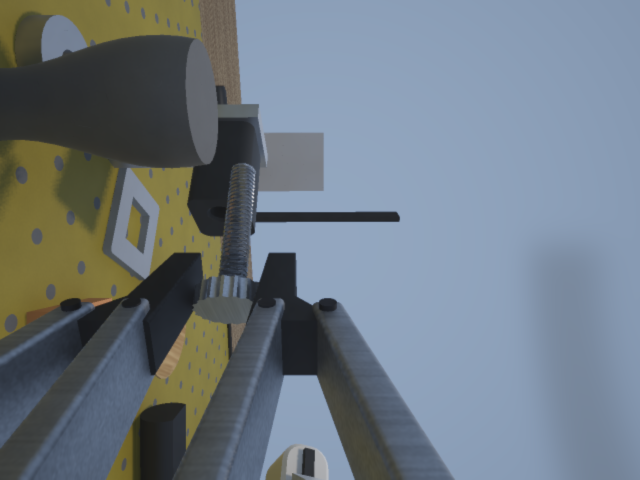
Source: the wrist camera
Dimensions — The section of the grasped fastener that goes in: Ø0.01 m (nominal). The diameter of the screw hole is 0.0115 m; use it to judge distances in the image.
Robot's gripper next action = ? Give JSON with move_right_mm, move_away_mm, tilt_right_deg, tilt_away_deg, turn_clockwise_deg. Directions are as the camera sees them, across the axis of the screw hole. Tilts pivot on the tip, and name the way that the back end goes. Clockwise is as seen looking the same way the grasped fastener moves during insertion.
{"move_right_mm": -7.0, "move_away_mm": 39.2, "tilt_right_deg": 0, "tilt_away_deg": 4, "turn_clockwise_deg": 0}
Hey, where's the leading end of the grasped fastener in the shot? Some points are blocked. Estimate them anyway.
(243, 170)
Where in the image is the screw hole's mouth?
(222, 214)
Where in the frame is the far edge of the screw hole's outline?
(221, 220)
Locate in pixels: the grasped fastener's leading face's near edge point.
(244, 162)
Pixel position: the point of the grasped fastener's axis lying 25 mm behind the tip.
(238, 222)
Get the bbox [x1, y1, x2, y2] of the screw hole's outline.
[209, 208, 234, 220]
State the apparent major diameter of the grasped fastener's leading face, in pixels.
24
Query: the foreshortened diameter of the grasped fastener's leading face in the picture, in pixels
15
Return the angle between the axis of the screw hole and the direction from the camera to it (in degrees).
59
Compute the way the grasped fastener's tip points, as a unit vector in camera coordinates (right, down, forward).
[-0.02, -0.85, 0.53]
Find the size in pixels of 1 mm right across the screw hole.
2.1
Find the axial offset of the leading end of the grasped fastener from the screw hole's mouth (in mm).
1.8
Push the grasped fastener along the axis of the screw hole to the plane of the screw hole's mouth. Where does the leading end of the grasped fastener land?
(243, 167)
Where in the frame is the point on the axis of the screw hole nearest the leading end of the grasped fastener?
(221, 217)
